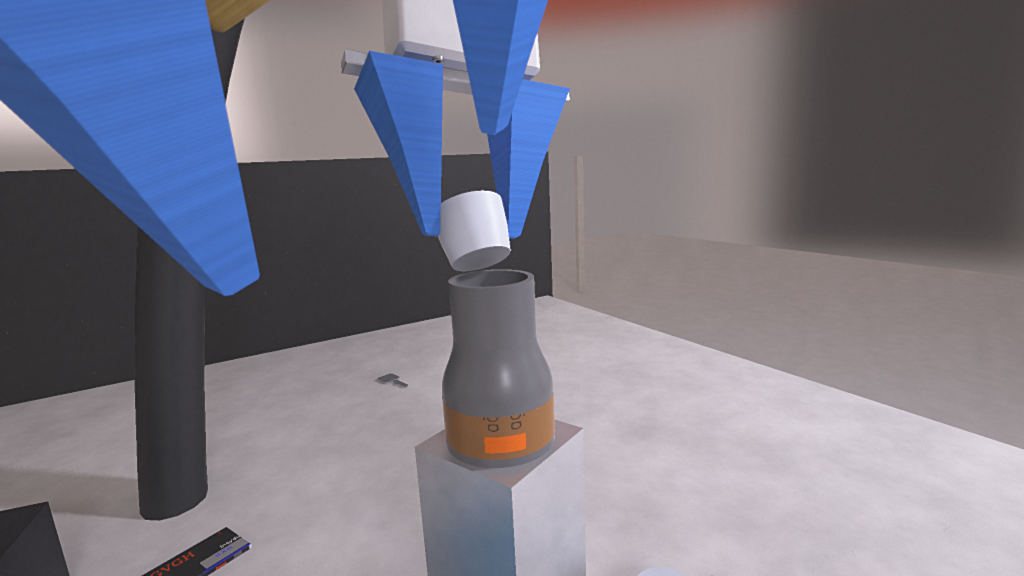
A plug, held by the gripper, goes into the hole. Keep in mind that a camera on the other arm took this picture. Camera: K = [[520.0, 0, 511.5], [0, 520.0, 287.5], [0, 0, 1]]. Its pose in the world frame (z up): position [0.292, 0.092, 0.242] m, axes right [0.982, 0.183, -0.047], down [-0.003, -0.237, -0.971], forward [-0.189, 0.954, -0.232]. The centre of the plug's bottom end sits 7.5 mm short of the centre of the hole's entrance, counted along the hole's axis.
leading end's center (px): (481, 259)
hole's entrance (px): (491, 278)
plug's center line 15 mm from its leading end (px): (472, 230)
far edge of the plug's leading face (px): (485, 267)
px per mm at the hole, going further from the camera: 0.5
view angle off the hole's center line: 78°
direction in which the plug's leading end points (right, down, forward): [0.28, 0.92, -0.26]
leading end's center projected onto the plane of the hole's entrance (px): (482, 274)
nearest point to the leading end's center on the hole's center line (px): (490, 261)
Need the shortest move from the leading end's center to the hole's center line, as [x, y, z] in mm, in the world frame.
[5.9, -7.2, 0.0]
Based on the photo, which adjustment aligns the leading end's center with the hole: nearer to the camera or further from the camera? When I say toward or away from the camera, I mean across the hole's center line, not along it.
nearer
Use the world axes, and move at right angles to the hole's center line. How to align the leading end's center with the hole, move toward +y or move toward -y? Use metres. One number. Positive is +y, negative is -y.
-0.007
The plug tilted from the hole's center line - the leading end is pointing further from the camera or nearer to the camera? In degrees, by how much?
nearer, 29°
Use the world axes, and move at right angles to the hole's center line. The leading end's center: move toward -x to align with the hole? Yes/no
no
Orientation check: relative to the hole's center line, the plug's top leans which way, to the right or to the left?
left
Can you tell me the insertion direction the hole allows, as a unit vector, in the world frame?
[0.00, 0.00, -1.00]
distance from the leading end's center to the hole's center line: 0.009 m
